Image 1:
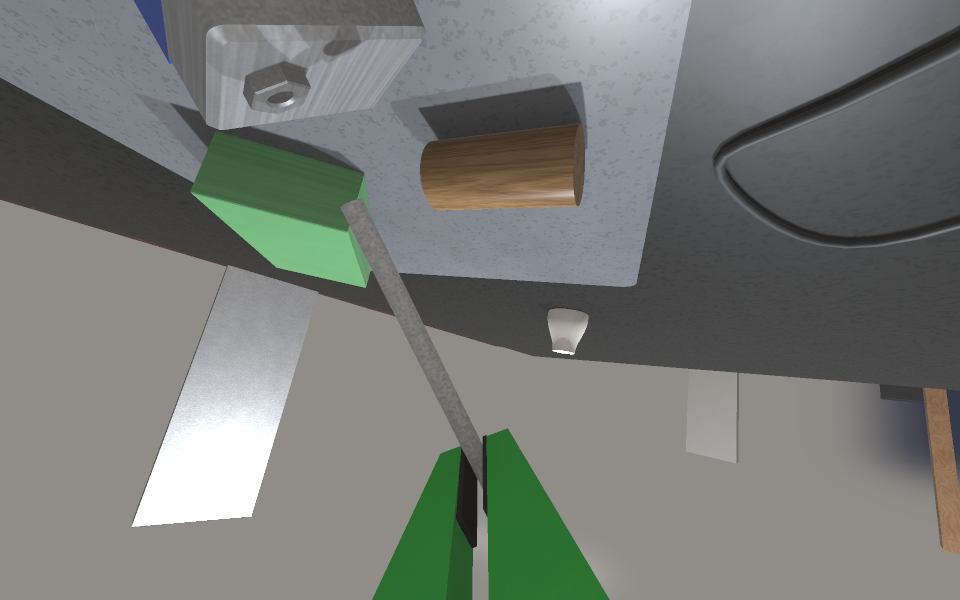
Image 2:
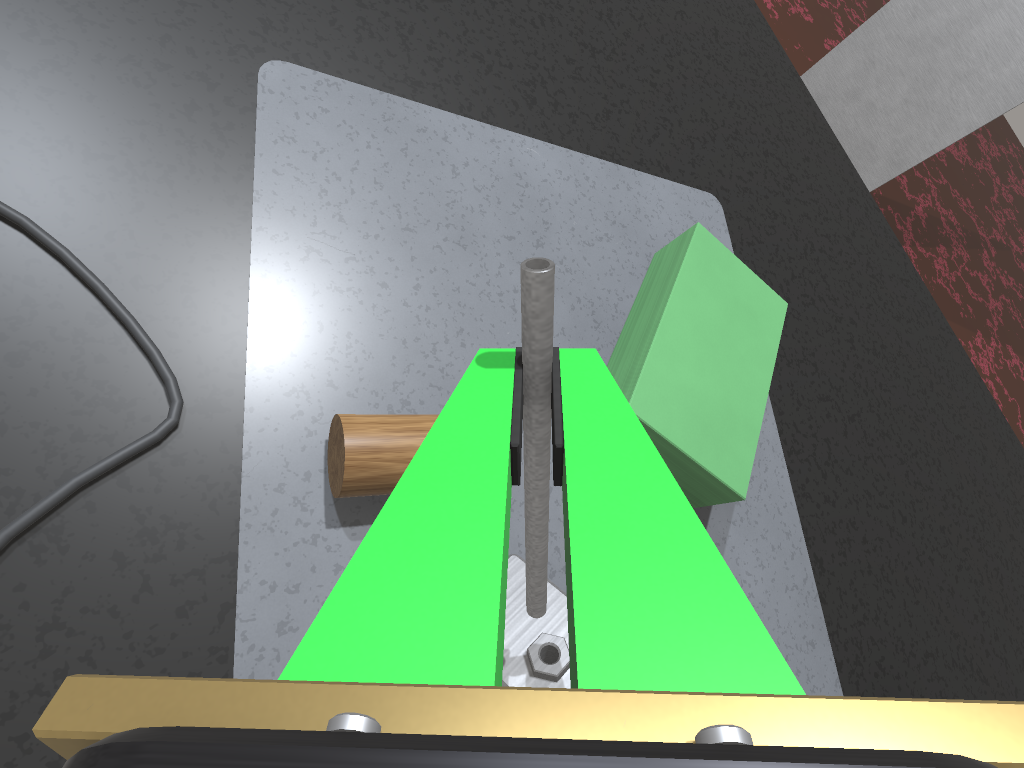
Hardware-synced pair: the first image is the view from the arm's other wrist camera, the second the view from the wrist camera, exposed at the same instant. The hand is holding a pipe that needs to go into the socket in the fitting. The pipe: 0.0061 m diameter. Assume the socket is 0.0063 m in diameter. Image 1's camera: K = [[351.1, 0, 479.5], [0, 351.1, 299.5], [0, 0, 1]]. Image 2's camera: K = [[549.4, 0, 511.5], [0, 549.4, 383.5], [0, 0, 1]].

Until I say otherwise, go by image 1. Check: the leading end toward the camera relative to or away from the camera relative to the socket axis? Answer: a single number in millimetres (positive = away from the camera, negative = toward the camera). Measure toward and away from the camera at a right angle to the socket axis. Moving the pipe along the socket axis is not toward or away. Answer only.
-2.4

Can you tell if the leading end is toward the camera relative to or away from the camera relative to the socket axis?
toward

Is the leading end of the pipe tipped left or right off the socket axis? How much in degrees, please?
0 deg

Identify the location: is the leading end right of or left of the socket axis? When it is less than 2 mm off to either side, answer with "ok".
right
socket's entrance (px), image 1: (282, 99)
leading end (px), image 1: (351, 203)
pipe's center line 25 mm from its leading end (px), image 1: (394, 289)
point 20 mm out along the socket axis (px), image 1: (321, 177)
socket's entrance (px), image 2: (549, 653)
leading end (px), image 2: (536, 608)
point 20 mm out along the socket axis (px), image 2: (550, 621)
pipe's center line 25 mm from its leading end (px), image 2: (536, 558)
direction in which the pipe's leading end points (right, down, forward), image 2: [0.03, 0.79, 0.61]
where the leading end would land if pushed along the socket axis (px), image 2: (536, 656)
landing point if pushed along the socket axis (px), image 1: (295, 90)

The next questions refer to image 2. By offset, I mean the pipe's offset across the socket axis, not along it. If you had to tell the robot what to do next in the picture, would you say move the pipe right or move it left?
I'd say move it right.

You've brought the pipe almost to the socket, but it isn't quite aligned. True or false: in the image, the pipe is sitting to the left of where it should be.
True
